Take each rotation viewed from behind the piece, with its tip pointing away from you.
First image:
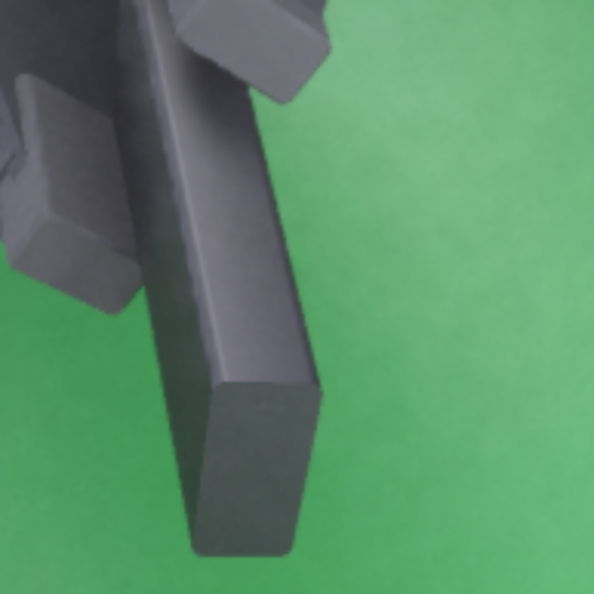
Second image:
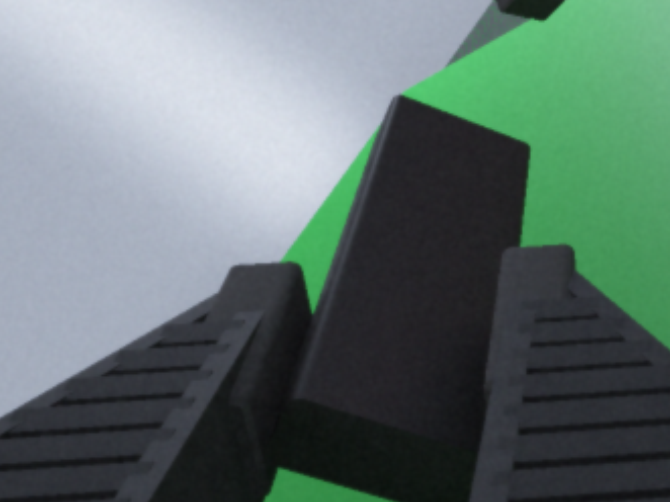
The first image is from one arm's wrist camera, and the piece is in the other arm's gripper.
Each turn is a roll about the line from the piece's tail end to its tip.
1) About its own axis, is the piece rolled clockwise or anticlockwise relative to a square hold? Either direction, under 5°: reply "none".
clockwise

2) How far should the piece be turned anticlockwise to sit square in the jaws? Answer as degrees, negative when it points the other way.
29

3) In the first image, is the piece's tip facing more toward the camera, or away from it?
toward

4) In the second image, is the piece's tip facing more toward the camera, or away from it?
away
